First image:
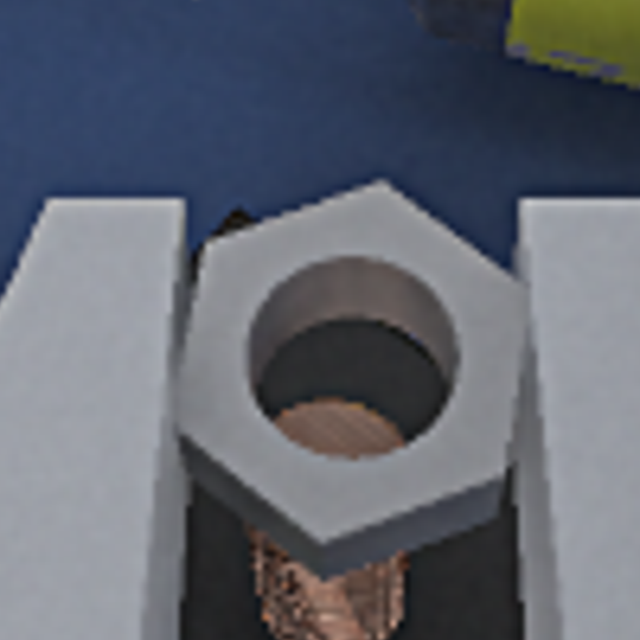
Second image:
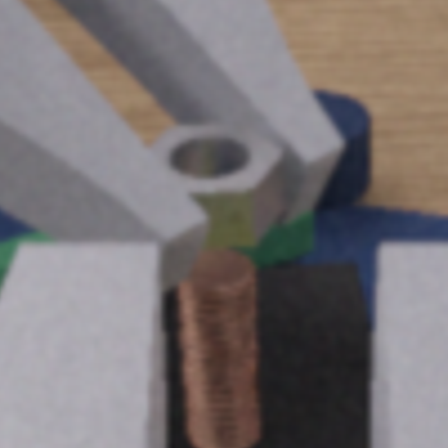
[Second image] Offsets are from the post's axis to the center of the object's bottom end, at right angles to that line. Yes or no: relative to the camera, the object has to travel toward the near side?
No
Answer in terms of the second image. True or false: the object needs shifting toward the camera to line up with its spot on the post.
False
